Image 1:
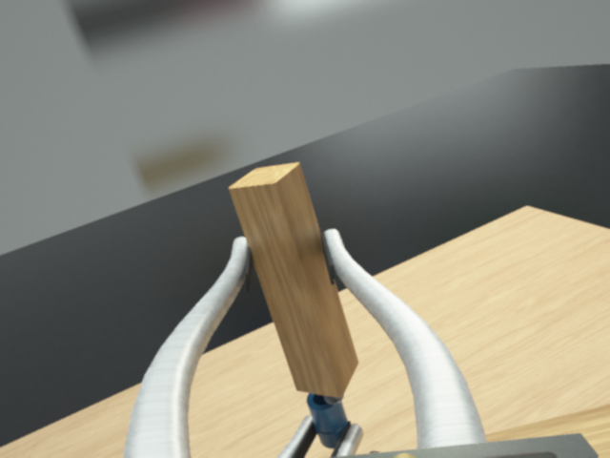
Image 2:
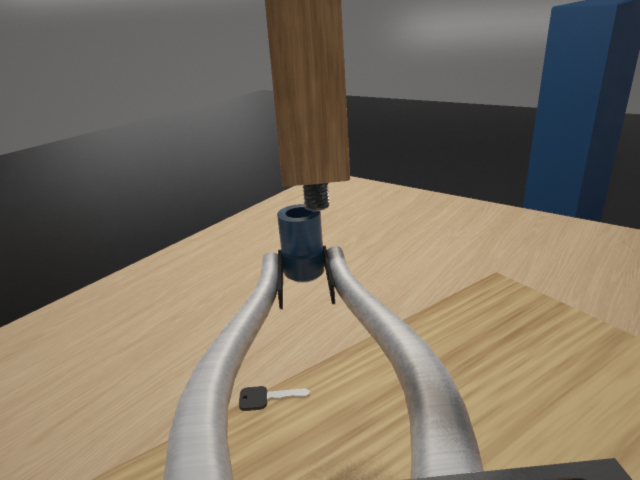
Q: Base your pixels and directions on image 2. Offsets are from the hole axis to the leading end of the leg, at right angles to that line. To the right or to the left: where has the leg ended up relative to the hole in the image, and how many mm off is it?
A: To the right, 7.1 mm

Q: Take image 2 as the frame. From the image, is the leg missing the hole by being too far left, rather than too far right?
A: No

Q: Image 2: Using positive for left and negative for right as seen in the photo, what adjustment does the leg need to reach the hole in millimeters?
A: +7.1 mm
